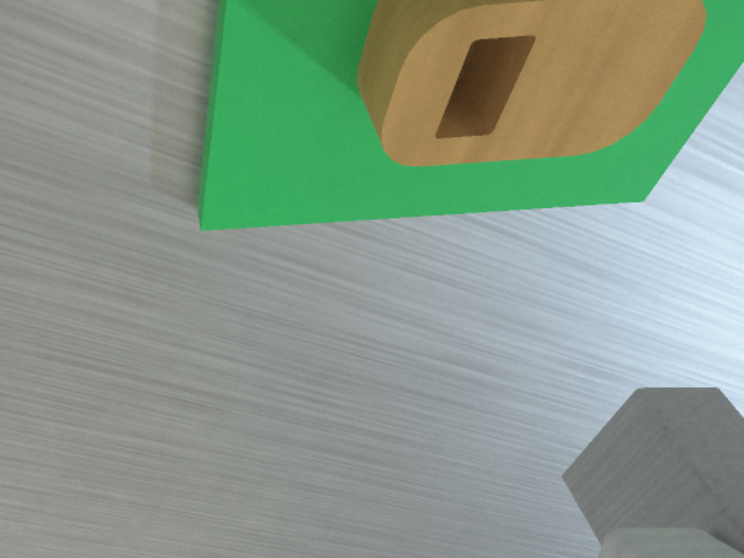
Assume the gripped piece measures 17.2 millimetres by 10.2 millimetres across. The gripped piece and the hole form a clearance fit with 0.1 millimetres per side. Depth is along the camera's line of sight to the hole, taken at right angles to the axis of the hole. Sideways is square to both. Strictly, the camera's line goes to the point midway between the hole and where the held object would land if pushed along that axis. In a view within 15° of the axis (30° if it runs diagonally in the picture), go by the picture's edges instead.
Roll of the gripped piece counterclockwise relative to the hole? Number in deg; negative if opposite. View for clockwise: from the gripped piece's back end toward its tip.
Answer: -4
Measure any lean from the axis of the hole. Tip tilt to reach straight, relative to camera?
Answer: 5° toward the camera.
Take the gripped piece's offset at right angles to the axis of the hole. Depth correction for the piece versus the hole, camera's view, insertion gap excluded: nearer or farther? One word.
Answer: nearer
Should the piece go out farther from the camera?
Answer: No
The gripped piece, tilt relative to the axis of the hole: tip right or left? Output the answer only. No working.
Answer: left
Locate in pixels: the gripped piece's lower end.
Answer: [633, 434]
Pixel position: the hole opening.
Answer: [482, 90]
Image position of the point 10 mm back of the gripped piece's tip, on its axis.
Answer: [675, 495]
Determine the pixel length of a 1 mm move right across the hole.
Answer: 7.3
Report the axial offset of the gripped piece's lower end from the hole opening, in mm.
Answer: 70.1 mm
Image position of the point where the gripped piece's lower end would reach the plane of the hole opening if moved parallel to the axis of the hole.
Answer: [464, 122]
